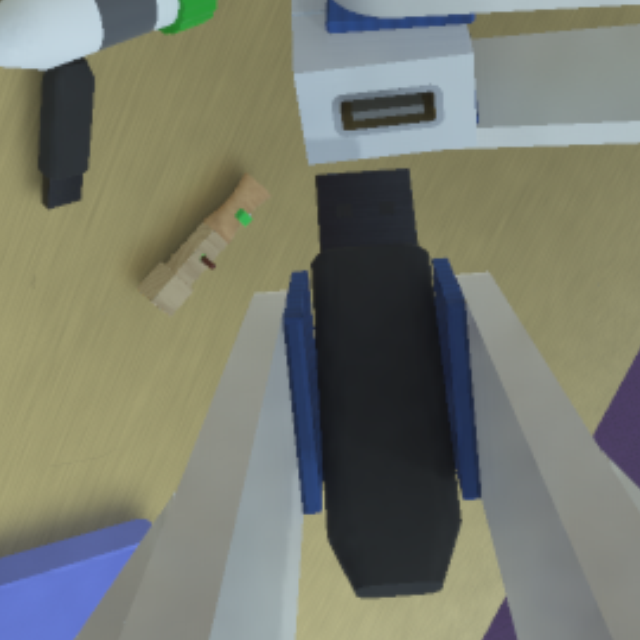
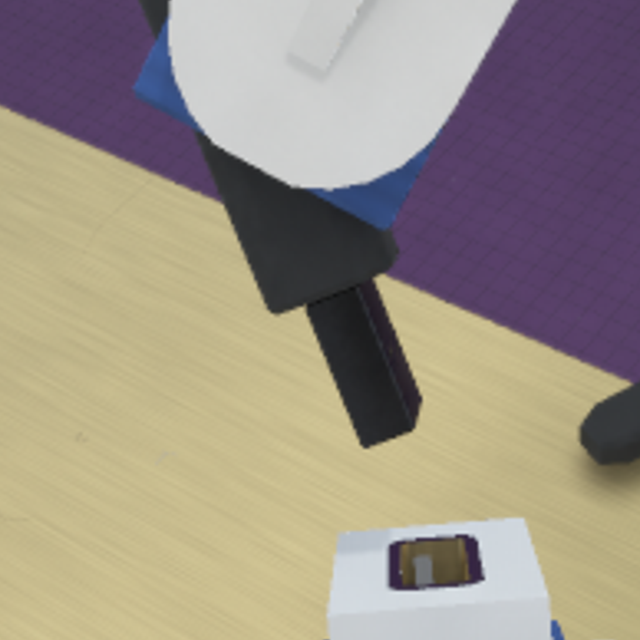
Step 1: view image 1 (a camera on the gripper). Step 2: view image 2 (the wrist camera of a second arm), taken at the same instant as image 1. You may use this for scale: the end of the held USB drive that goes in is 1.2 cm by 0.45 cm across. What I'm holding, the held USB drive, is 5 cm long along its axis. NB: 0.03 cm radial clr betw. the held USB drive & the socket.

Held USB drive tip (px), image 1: [362, 179]
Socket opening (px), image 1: [388, 111]
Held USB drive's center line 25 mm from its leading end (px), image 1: [378, 363]
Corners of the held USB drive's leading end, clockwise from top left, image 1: [314, 173], [409, 166], [408, 184], [316, 191]
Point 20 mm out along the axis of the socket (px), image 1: [401, 215]
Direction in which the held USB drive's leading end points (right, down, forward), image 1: [-0.07, -0.84, 0.54]
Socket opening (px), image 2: [434, 561]
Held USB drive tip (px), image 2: [394, 425]
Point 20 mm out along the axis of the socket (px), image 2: [412, 309]
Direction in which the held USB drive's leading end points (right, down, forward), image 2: [0.37, 0.91, 0.18]
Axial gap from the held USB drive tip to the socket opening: 10 mm
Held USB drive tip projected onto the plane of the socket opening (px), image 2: [405, 549]
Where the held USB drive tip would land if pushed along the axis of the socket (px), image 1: [357, 127]
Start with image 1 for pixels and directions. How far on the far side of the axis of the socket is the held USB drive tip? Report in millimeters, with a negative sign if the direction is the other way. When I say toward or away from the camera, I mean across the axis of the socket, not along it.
+2
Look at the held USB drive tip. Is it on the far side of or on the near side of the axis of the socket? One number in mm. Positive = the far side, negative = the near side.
+2
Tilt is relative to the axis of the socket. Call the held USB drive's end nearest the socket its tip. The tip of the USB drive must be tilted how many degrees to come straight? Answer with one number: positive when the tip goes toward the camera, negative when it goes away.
-17°
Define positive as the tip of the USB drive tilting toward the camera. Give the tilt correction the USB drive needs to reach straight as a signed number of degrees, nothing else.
-17
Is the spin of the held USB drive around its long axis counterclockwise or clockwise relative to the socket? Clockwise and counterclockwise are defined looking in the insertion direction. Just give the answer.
Clockwise
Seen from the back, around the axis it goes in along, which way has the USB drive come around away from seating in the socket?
Clockwise
